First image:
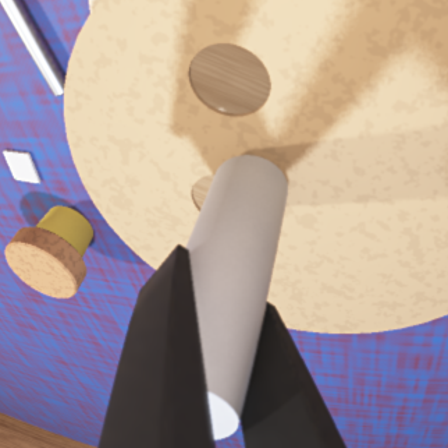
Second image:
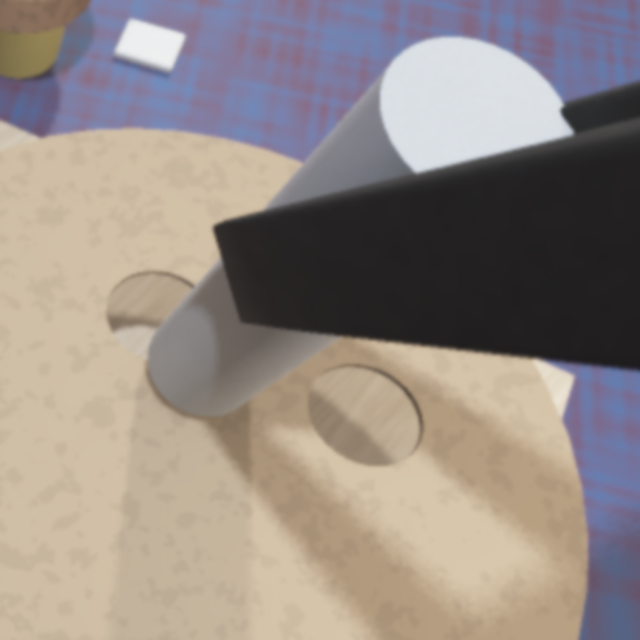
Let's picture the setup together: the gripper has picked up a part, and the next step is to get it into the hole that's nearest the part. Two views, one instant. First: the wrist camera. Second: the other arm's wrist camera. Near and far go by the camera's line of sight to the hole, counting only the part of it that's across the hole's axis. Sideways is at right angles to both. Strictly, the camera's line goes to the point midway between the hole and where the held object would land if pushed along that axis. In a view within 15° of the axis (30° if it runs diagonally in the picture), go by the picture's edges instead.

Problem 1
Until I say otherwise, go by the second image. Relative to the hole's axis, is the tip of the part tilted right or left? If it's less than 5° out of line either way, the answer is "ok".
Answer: left

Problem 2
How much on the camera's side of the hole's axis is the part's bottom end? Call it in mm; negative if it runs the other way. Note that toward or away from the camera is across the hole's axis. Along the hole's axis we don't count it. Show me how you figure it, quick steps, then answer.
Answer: The second image: tip at (201, 363), hole at (159, 315)
The first image: tip at (250, 187), hole at (224, 201)
Let g be the gap along the axis, d the offset away from the second image's camera, and s the offset to the right in the second image
s ≈ 12.7 mm
In the second image it looks -5.6 mm out along the axis: 0.57 g + 0.82 d - 0.05 s = -5.6
In the first image it looks 5.8 mm across the axis (right is positive): -0.98 d - 0.22 s = 5.8
Solving: g = 3.9 mm, d = -8.8 mm
=> 8.8

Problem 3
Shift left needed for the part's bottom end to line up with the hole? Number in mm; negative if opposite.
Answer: 12.7

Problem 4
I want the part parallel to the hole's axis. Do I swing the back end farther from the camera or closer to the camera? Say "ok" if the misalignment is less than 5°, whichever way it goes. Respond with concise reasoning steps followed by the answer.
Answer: Tip at (201, 363)
50 mm back along its center line: (336, 244)
If it were straight, that would be at (301, 209)
The difference has a component of 14.7 px closer to the camera
At about 5.17 px/mm, that's 14.7 / 5.17 = 2.8 mm
Its back end leans asin(2.8 / 50) = 3° that way, so its tip points farther from the camera
=> ok

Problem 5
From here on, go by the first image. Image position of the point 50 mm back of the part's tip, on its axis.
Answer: (213, 308)

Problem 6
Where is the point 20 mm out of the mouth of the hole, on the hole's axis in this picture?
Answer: (207, 245)

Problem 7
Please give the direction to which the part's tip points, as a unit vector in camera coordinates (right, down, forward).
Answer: [0.26, -0.49, 0.83]

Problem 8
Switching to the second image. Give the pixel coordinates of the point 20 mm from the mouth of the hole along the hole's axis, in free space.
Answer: (185, 262)

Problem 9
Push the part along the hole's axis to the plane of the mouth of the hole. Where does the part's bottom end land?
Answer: (196, 372)

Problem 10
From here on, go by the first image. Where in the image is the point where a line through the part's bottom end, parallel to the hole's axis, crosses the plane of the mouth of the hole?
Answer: (253, 179)

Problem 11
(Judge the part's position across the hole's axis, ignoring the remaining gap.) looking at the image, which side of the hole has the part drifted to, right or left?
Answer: right

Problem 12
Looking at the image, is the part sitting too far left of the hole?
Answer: No
